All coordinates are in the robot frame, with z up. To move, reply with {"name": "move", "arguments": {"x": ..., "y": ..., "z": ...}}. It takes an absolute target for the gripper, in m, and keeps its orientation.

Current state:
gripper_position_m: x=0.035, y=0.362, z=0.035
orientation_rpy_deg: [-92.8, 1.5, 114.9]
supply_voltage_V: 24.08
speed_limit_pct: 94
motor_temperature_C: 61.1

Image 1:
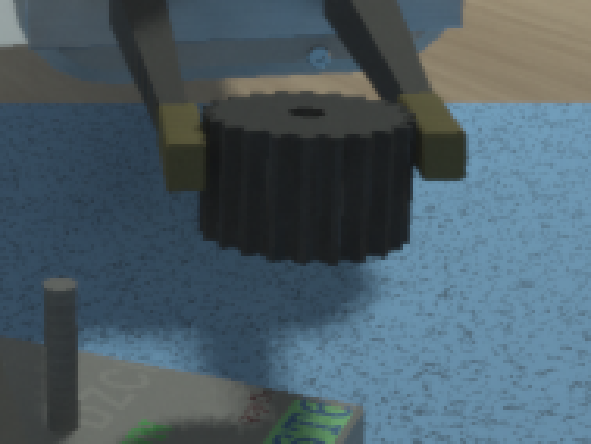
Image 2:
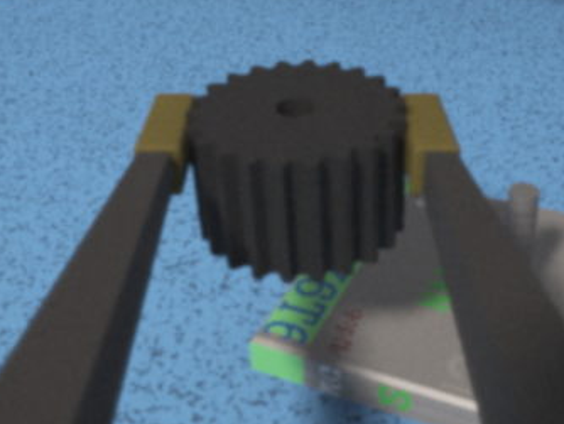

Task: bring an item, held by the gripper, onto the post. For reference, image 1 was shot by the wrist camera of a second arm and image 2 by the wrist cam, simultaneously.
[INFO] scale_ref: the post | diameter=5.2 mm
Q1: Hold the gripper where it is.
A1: {"name": "move", "arguments": {"x": 0.035, "y": 0.362, "z": 0.035}}
